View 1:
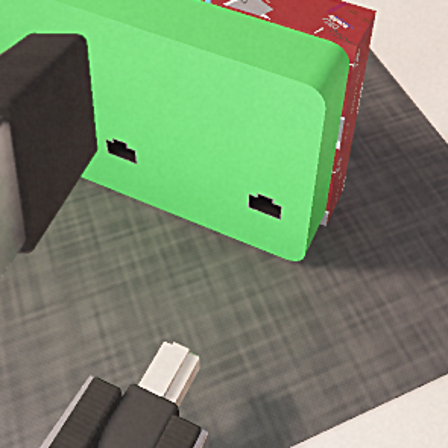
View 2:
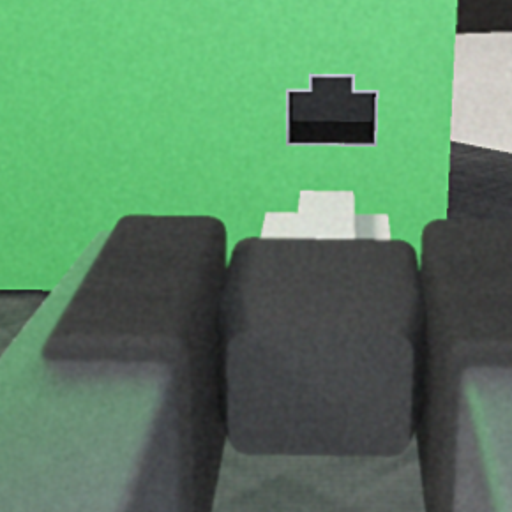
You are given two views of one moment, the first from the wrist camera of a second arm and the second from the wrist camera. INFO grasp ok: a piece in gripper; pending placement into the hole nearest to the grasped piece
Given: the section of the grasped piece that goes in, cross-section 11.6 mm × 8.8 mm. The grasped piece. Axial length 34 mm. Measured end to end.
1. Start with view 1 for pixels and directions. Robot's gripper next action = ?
It's lined up and straight, so slide it straight in.
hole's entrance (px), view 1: [264, 206]
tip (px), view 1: [182, 353]
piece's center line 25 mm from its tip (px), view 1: [136, 435]
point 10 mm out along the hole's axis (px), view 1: [252, 228]
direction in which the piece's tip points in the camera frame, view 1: [0.39, -0.61, 0.69]
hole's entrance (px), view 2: [331, 117]
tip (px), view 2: [326, 245]
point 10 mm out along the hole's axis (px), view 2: [330, 133]
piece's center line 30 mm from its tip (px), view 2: [320, 370]
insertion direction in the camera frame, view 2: [0.02, -0.35, 0.94]
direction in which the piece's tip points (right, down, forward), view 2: [0.02, -0.35, 0.94]
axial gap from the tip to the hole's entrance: 58.8 mm
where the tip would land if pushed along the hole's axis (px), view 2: [331, 119]
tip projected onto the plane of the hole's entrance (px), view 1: [264, 207]
